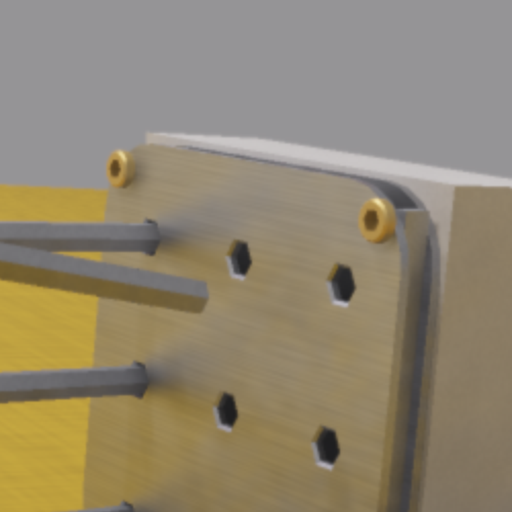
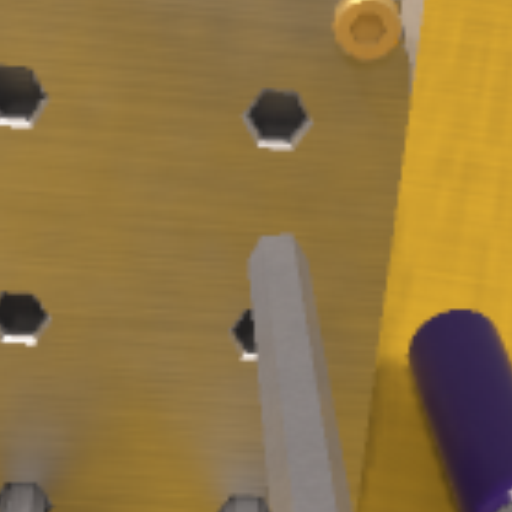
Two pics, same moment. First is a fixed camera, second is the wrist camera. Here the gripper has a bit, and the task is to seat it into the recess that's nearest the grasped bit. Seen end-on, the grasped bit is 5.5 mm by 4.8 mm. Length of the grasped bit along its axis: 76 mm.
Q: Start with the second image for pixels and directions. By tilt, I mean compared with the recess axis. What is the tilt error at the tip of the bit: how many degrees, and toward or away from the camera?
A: 9° away from the camera

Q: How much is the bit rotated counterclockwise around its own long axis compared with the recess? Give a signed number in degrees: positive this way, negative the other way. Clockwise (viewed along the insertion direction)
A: 6

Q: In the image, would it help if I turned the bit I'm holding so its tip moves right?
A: Yes

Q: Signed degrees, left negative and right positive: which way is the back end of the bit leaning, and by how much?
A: +2°

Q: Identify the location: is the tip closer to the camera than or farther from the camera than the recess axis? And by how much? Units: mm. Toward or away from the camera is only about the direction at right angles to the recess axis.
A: Farther, 1.5 mm

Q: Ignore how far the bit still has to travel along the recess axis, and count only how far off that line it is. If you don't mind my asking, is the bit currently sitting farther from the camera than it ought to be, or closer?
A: farther
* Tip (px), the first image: (199,297)
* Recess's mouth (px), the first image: (340,284)
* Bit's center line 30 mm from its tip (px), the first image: (23,265)
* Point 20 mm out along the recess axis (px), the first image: (237,286)
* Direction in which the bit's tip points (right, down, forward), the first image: [0.69, 0.16, 0.71]
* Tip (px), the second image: (277,258)
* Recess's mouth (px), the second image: (277,119)
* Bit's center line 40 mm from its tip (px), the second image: (302,446)
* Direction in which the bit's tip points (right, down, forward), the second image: [-0.10, -0.51, 0.85]
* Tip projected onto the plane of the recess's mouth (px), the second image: (275,133)
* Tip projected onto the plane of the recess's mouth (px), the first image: (339,294)

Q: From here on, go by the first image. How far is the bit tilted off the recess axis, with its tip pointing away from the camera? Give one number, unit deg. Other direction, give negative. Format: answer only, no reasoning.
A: 3

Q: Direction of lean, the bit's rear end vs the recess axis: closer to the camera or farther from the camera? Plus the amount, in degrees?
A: Closer, 3 degrees

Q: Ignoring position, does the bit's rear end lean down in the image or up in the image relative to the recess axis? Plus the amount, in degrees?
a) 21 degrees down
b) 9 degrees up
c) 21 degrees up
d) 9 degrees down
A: b

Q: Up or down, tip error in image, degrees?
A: Down 9°
